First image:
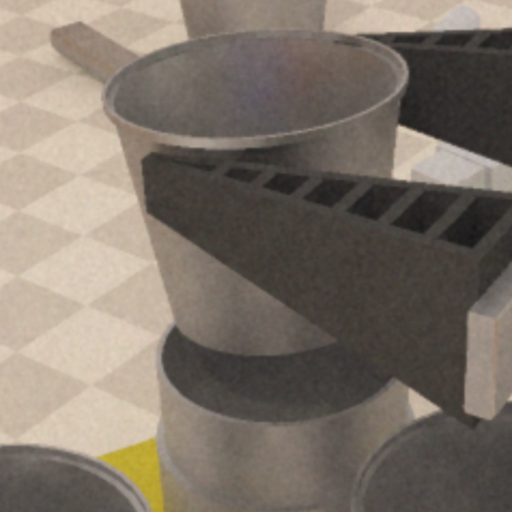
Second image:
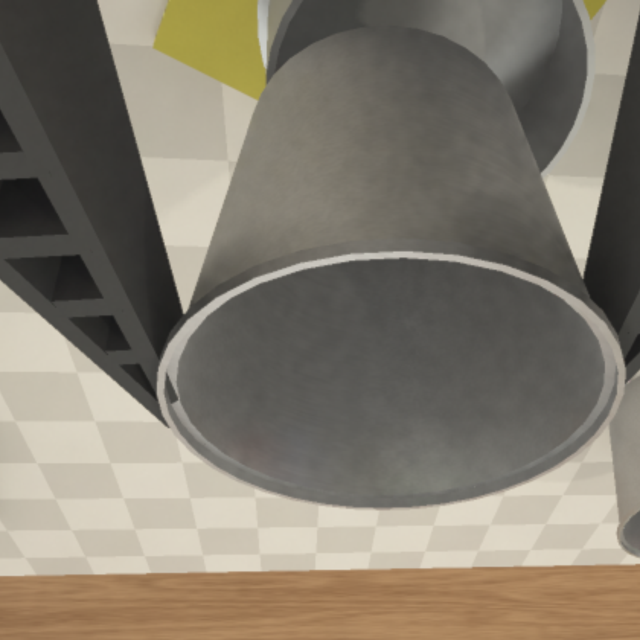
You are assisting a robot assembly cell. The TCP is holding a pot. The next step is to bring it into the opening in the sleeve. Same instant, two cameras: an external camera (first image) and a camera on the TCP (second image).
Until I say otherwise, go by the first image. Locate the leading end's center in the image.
[276, 302]
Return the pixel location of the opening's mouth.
[282, 348]
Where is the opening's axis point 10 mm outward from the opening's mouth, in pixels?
[280, 313]
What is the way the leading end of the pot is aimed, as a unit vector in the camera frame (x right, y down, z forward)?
[0.06, 0.86, 0.51]
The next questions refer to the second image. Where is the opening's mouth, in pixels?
[430, 102]
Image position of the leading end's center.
[383, 157]
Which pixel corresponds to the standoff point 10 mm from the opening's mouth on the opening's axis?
[435, 135]
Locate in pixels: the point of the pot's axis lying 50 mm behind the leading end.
[389, 375]
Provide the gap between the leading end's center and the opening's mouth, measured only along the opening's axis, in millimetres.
5.7 mm
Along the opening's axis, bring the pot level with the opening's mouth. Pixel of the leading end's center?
[381, 138]
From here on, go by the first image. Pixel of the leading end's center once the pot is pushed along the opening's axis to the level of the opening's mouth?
[277, 322]
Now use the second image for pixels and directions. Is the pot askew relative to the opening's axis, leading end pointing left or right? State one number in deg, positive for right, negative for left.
3
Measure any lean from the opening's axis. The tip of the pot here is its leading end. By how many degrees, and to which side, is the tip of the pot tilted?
3° to the right
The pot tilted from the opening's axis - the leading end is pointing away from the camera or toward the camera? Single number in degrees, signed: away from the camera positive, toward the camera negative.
-4
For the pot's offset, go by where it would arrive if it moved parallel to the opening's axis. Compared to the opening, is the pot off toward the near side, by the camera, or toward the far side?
Toward the far side, 5.5 mm.
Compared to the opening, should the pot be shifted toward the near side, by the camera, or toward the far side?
Toward the near side, 5.5 mm.
